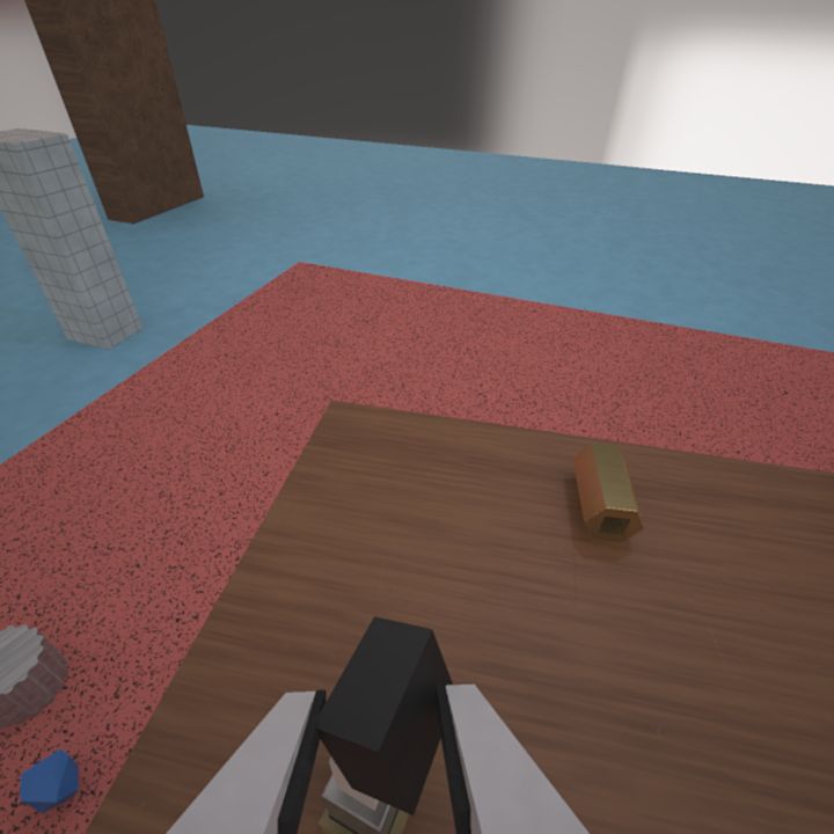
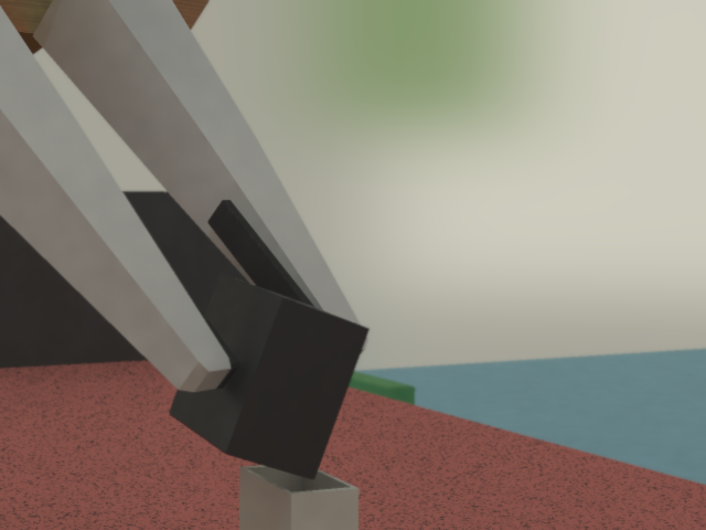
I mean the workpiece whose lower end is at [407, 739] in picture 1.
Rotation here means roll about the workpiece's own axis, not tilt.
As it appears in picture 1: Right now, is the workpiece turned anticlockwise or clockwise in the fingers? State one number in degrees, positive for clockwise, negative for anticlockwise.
+28

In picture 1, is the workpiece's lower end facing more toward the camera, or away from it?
Away

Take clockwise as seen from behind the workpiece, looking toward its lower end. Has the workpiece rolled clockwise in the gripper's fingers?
Yes
